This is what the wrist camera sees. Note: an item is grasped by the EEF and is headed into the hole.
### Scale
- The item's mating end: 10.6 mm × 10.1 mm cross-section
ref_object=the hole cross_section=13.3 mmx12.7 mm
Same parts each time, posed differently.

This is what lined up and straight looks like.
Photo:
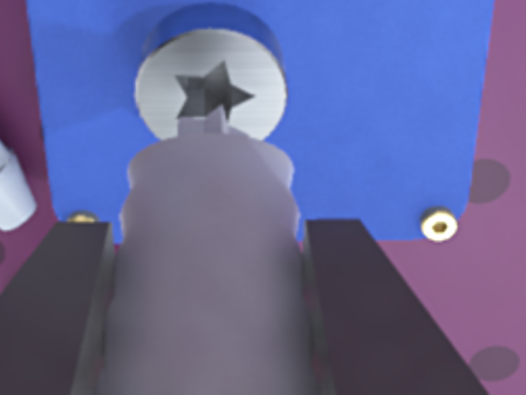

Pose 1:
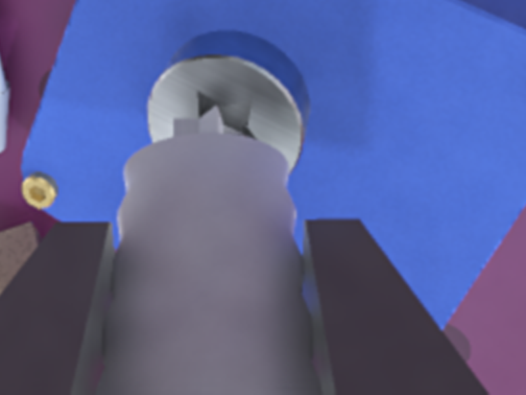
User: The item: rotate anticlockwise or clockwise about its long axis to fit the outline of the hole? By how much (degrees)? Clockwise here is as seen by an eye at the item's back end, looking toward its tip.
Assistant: Clockwise, 22°
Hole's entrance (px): (222, 129)
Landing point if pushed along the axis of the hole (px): (210, 124)
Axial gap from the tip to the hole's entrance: 2.8 mm

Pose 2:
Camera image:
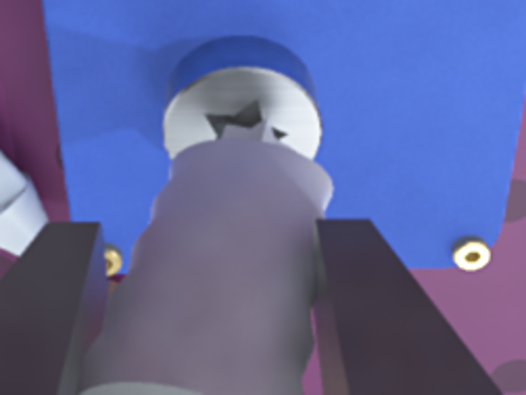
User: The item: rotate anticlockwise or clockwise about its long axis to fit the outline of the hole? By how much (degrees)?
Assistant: Clockwise, 3°
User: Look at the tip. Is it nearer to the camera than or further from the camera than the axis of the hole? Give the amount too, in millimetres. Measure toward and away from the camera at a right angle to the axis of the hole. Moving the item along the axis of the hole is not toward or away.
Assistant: Nearer, 0.7 mm
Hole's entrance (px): (242, 135)
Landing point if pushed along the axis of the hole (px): (257, 130)
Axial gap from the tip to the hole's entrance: 3.3 mm

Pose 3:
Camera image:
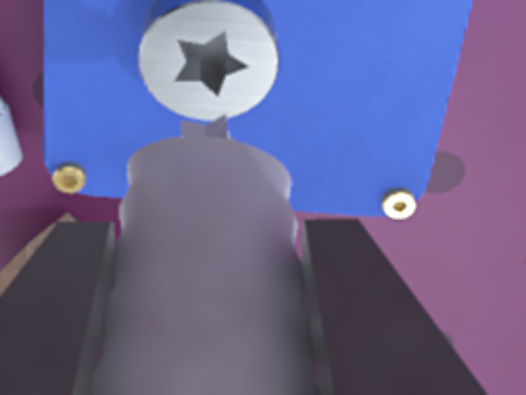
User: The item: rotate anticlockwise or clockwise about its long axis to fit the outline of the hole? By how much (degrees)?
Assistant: Anticlockwise, 3°
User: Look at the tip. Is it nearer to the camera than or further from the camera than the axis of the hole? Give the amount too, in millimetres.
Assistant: Further, 0.6 mm
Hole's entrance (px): (208, 63)
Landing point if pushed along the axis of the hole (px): (210, 66)
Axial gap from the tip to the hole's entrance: 18.8 mm

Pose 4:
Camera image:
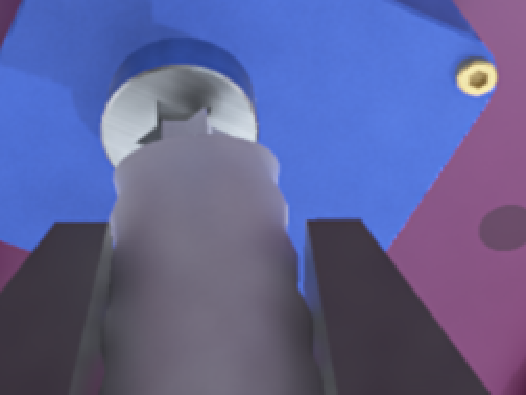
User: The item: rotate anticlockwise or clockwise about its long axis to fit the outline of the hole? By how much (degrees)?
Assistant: Clockwise, 27°
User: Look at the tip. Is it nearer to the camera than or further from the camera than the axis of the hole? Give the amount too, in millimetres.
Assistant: Nearer, 2.8 mm
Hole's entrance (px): (179, 135)
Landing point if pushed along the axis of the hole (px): (194, 120)
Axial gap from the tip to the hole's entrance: 4.0 mm

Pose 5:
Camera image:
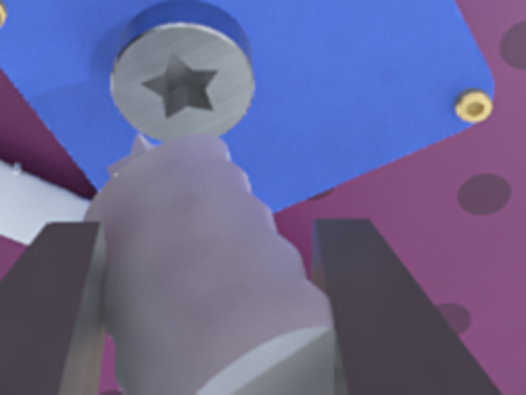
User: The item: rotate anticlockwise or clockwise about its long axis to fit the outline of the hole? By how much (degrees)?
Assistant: Anticlockwise, 3°
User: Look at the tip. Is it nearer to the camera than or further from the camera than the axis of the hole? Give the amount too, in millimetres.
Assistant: Further, 1.7 mm
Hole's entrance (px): (182, 87)
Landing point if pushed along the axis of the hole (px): (154, 93)
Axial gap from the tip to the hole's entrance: 16.7 mm

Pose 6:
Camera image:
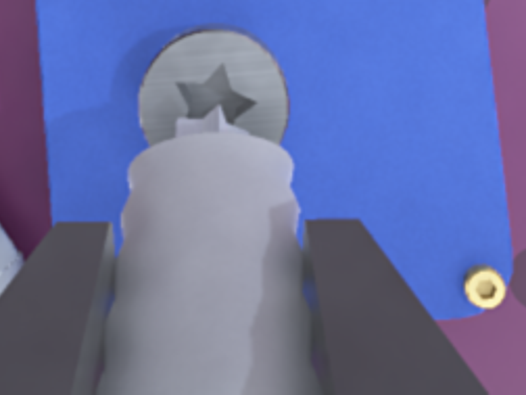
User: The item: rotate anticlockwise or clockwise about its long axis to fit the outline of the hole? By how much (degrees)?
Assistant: Anticlockwise, 1°
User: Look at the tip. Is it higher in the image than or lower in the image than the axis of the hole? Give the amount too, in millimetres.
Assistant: Lower, 2.0 mm
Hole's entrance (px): (213, 106)
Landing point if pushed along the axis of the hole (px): (214, 119)
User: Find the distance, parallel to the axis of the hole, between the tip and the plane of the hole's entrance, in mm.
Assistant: Can't tell exactly when looking along the axis: roughly 0 to 13 mm. A side view would help.

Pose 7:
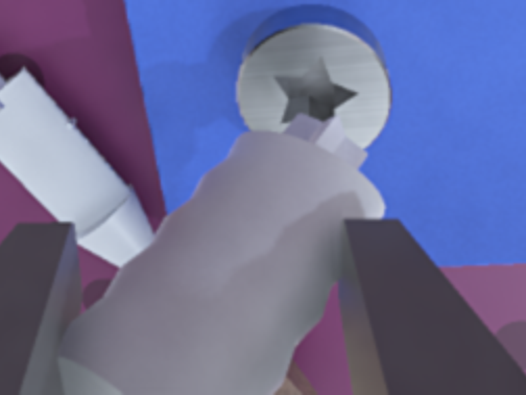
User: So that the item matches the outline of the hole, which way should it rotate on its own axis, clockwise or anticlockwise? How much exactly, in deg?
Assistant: Anticlockwise, 4°
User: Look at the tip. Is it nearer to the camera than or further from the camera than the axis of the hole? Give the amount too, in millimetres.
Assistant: Nearer, 0.2 mm
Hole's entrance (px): (313, 97)
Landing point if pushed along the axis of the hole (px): (329, 96)
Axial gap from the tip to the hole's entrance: 12.1 mm
